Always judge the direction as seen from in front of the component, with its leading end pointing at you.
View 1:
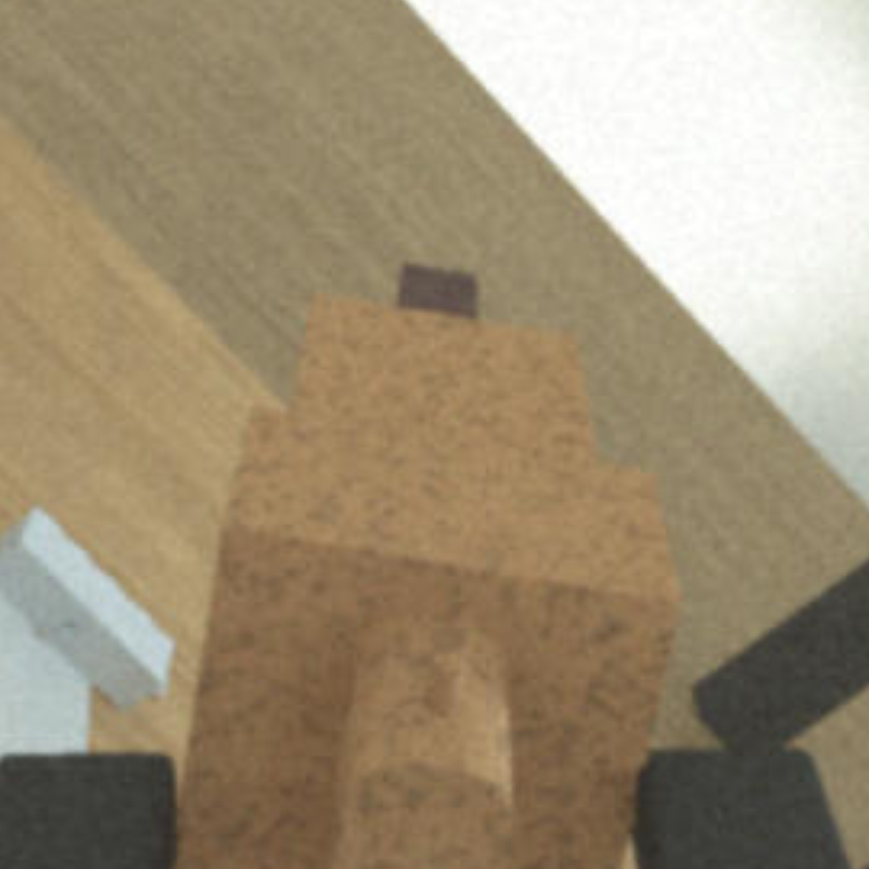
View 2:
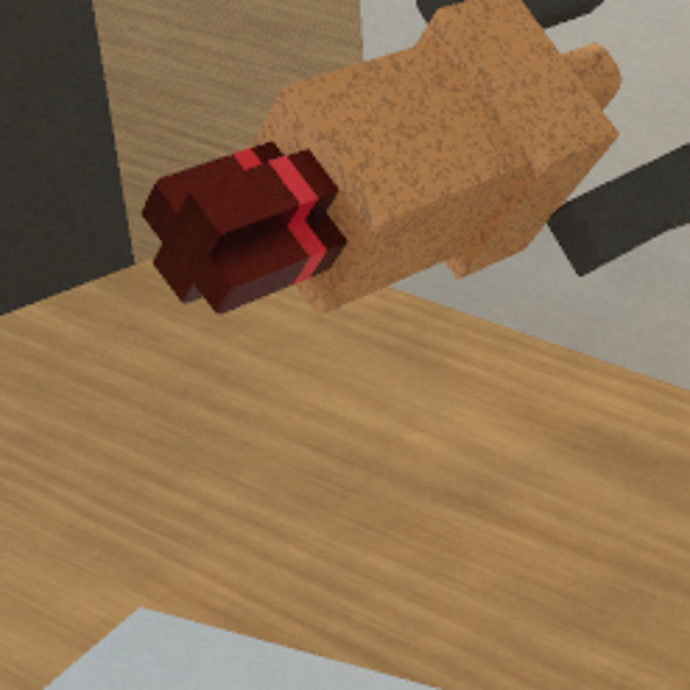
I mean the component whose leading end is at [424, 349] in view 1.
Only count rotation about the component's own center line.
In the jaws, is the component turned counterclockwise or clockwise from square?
Counterclockwise

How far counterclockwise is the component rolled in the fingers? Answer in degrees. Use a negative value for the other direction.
10

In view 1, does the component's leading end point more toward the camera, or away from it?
Away
